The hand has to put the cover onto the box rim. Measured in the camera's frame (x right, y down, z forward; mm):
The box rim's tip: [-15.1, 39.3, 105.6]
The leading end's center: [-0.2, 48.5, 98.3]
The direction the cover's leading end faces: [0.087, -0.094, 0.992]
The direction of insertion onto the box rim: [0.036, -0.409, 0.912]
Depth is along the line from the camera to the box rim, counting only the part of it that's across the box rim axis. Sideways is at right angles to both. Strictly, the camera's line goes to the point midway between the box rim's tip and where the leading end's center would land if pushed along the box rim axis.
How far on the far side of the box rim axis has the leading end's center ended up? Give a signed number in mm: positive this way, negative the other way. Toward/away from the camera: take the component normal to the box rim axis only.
3.5
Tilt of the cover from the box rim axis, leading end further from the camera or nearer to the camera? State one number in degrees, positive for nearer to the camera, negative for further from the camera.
-18.2
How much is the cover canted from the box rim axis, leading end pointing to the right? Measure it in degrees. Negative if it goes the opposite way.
5.4
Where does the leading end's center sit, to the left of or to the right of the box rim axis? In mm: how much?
15.8 mm right
